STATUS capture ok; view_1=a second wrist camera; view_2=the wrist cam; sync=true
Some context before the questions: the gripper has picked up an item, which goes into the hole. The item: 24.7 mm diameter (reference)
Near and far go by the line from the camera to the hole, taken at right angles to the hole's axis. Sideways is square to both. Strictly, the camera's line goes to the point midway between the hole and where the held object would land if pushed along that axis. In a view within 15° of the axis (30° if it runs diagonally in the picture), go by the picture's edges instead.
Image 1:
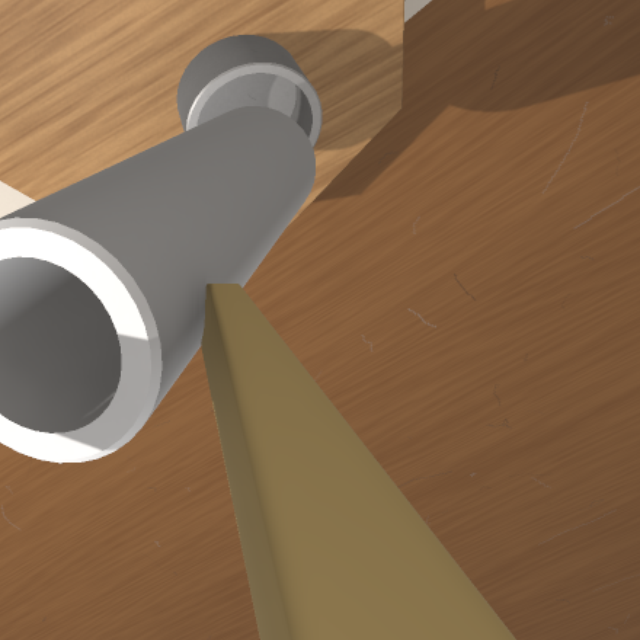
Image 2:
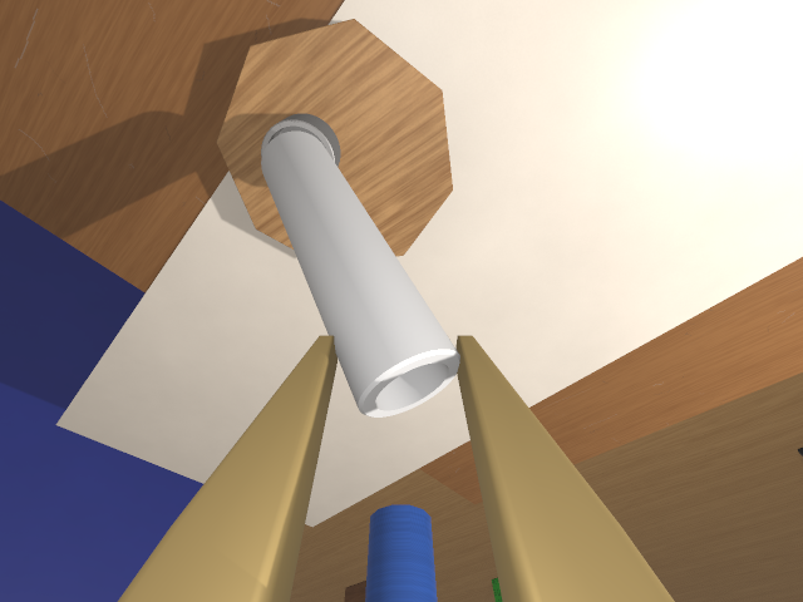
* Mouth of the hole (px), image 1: (254, 127)
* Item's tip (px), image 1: (253, 166)
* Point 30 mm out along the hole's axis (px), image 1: (286, 196)
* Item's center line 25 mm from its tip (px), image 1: (222, 191)
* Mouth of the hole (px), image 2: (298, 160)
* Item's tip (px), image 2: (296, 165)
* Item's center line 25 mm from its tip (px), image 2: (316, 202)
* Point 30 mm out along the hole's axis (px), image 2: (278, 182)
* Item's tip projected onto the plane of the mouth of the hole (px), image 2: (304, 155)
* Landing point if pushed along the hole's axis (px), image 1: (239, 135)

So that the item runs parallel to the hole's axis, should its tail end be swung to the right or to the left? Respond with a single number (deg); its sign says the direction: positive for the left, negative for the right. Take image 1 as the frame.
-14

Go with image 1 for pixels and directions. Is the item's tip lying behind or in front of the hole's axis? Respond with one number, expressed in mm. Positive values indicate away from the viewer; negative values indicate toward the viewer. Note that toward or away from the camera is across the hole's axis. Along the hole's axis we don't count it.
0

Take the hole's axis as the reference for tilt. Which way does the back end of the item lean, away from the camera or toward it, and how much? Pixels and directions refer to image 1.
Toward the camera, 26 degrees.

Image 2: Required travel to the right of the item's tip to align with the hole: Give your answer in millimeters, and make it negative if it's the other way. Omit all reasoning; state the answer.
-3

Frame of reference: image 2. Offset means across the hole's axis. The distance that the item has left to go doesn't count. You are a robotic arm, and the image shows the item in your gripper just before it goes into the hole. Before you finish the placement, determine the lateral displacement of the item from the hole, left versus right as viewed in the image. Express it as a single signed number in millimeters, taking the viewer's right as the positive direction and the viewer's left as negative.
+3 mm
